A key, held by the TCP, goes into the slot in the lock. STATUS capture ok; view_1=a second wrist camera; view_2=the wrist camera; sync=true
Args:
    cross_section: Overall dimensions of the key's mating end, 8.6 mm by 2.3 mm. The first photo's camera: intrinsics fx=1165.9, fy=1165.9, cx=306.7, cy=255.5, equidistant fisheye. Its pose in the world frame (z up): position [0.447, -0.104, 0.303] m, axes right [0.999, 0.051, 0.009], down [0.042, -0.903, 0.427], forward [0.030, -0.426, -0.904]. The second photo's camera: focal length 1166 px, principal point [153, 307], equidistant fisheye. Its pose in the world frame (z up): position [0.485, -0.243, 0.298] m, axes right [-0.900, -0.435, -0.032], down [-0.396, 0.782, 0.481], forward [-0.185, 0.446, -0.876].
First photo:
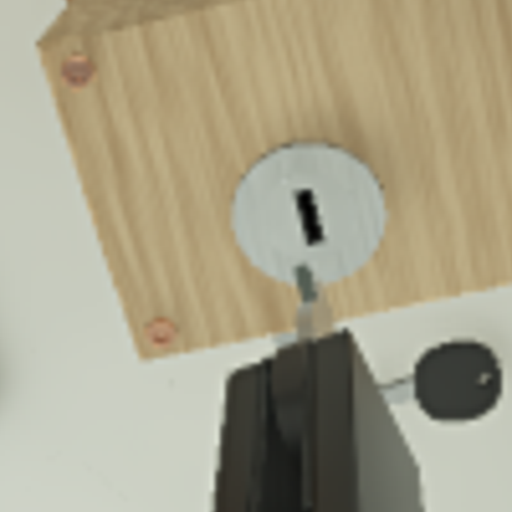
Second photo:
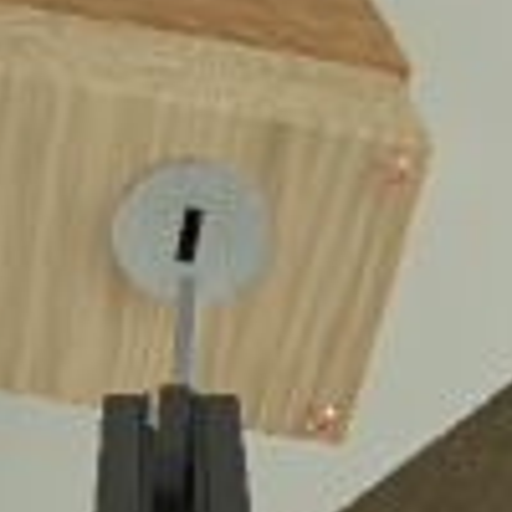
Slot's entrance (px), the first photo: [309, 217]
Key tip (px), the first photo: [312, 282]
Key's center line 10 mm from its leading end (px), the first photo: [314, 313]
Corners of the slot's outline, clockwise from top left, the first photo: [292, 192], [311, 187], [325, 242], [306, 246]
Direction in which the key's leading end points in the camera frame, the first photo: [-0.03, -0.38, 0.92]
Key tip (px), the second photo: [190, 292]
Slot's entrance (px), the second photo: [189, 235]
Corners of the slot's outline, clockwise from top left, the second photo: [185, 206], [204, 209], [193, 264], [174, 260]
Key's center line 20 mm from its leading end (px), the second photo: [183, 375]
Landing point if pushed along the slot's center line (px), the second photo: [190, 229]
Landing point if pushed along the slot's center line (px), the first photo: [310, 223]
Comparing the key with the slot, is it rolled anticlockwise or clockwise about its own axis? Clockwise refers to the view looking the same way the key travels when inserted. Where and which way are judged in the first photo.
Anticlockwise
